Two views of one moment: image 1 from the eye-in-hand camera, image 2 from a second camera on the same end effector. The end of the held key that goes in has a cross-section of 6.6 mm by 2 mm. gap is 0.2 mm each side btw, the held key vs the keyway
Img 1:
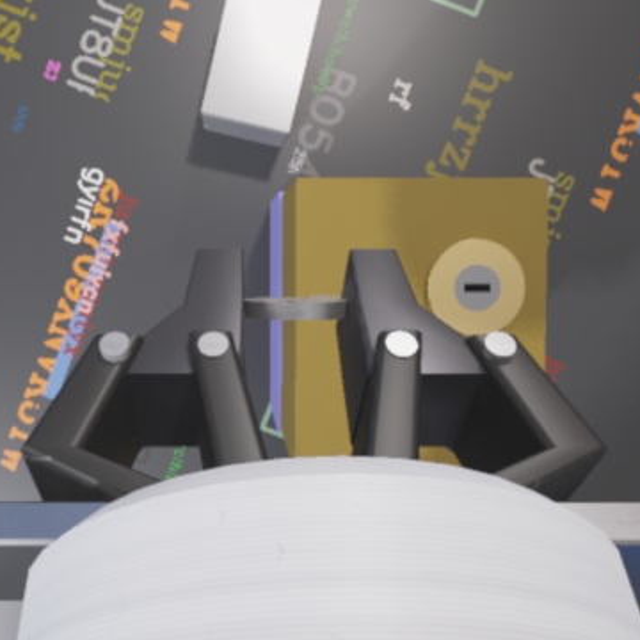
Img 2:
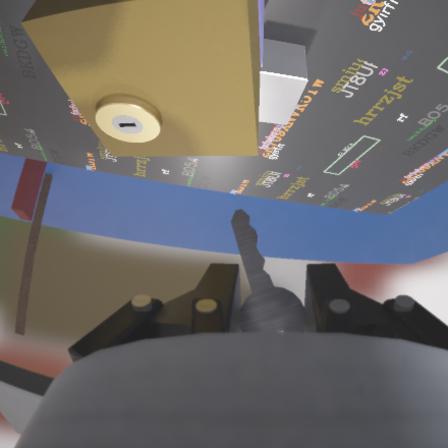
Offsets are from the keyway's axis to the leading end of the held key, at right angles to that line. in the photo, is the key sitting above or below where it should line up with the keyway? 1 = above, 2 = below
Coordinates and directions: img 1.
2
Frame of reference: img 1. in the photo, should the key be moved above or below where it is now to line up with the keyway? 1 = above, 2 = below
1
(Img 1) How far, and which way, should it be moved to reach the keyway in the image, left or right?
44.5 mm right
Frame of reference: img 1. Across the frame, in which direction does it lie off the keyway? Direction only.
left
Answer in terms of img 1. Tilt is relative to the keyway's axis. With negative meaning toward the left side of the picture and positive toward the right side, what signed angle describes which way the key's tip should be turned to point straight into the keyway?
-17.8°
